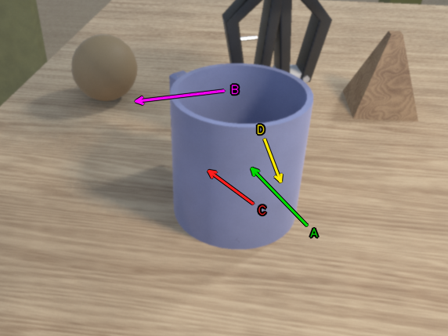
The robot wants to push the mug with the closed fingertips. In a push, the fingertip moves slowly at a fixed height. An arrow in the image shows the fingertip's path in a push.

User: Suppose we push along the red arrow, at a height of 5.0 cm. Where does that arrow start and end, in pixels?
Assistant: From (252, 203) to (208, 171)

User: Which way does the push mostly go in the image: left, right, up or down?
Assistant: left

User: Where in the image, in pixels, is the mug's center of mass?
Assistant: (231, 158)

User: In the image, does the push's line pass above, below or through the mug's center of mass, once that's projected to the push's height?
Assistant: Below it

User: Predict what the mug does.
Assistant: It slides, and turns clockwise by about 10° (seen from above).
